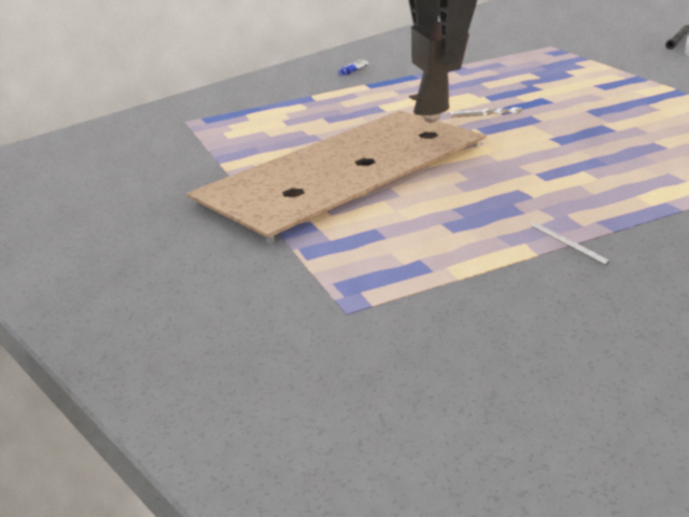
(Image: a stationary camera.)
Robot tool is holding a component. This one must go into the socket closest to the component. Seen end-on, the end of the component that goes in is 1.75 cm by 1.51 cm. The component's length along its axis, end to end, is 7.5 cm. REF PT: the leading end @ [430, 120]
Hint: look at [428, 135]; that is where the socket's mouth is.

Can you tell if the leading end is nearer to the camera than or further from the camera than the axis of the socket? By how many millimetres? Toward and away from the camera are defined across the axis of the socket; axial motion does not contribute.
Hard to tell from this view: somewhere between 1.0 mm nearer and 10.0 mm further. A closer look or another angle would help.

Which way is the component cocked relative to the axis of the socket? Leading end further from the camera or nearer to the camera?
Further

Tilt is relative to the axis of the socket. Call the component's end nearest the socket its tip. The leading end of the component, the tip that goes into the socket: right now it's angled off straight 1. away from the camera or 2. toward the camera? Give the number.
1

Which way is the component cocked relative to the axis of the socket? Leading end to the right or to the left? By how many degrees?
6 deg left

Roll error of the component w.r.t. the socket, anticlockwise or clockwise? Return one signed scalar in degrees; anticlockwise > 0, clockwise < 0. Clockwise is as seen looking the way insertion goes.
-15

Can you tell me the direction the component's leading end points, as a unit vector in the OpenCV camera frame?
[-0.03, 0.80, 0.60]

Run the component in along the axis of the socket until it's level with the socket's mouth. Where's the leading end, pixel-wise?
[430, 133]

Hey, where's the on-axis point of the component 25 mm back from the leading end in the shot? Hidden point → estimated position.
[433, 92]

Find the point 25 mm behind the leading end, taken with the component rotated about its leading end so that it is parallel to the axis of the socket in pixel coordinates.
[429, 90]

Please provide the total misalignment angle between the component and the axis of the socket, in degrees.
9

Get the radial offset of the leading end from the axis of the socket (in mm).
4.1
